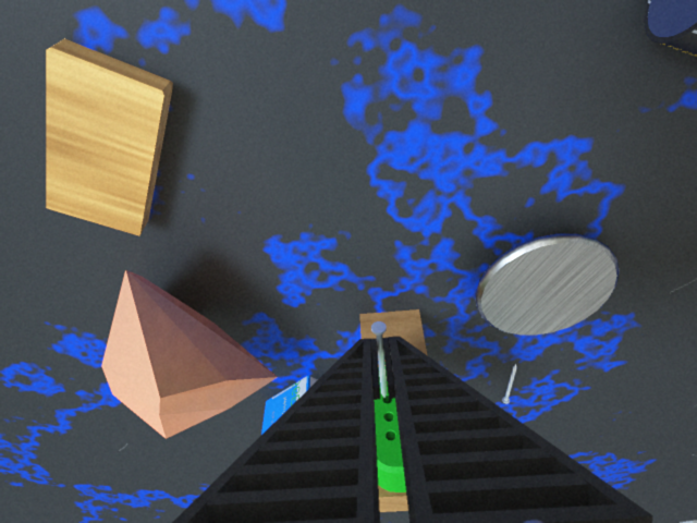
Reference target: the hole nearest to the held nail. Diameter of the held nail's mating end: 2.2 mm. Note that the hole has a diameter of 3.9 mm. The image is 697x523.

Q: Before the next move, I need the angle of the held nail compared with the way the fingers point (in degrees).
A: 63 degrees

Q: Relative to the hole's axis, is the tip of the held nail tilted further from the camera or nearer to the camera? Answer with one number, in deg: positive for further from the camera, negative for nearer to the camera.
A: 0

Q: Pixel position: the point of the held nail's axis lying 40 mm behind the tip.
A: (378, 330)

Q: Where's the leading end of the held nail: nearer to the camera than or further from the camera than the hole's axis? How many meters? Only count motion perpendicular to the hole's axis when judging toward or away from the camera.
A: Nearer, 0.0005 m

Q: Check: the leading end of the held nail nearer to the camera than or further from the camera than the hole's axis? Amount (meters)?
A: Nearer, 0.0005 m

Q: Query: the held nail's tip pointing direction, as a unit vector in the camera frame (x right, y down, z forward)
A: [0.10, 0.75, 0.66]

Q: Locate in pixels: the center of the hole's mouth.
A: (389, 416)

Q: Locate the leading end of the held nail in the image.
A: (384, 397)

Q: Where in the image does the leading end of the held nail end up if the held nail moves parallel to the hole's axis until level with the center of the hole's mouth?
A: (386, 417)

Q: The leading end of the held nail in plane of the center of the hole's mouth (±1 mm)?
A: No

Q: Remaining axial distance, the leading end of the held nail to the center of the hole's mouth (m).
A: 0.0150 m

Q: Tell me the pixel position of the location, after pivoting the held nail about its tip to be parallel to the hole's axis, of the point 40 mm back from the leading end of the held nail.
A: (378, 330)
